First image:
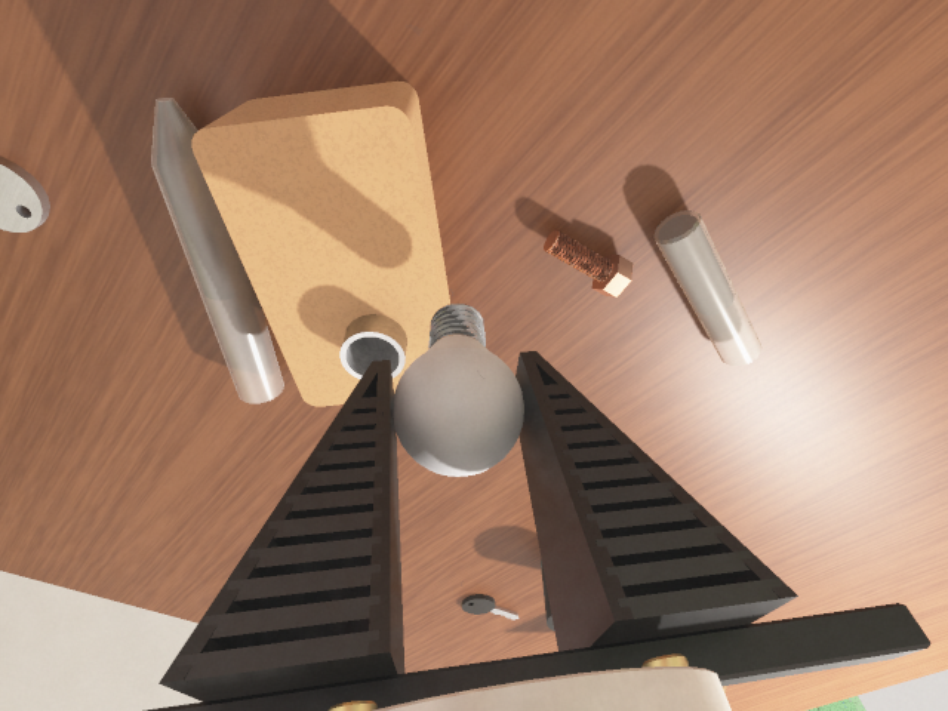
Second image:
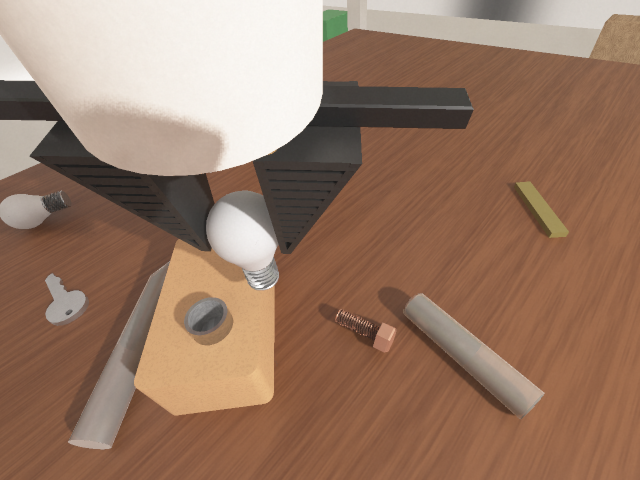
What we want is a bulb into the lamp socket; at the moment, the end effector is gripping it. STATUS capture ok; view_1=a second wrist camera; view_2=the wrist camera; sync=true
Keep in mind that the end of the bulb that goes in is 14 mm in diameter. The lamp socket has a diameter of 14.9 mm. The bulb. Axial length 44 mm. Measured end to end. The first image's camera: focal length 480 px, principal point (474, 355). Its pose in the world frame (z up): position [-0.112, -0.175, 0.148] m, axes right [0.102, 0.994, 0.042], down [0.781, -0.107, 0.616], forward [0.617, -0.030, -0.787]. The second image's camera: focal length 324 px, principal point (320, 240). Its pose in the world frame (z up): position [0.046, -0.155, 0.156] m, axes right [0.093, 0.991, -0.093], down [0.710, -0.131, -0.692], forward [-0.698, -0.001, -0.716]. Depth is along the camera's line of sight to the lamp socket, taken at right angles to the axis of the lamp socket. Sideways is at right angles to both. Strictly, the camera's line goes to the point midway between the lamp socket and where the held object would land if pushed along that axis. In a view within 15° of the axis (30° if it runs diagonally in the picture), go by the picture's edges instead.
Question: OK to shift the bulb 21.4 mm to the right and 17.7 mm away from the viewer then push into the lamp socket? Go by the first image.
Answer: No. That move goes the wrong way. Move the bulb 21.4 mm to the left and 17.7 mm away from the viewer. Then guide it straight in.
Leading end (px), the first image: (457, 324)
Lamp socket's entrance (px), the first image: (372, 358)
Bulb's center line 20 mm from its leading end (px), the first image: (457, 376)
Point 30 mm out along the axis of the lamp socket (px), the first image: (356, 438)
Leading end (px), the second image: (263, 278)
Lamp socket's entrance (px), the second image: (205, 315)
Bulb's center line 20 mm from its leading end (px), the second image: (252, 247)
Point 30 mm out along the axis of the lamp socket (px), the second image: (176, 270)
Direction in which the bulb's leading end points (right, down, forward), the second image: [0.10, 0.69, 0.72]
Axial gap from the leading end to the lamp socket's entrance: 5.0 mm
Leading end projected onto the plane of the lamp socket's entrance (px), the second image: (266, 285)
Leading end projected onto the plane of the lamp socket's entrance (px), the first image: (456, 313)

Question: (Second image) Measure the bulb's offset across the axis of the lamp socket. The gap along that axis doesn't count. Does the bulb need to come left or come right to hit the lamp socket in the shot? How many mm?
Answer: Left, 27.8 mm

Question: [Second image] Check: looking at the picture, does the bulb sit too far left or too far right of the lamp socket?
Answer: Too far right

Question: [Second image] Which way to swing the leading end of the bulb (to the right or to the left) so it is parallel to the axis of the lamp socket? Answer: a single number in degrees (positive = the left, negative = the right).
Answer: 0
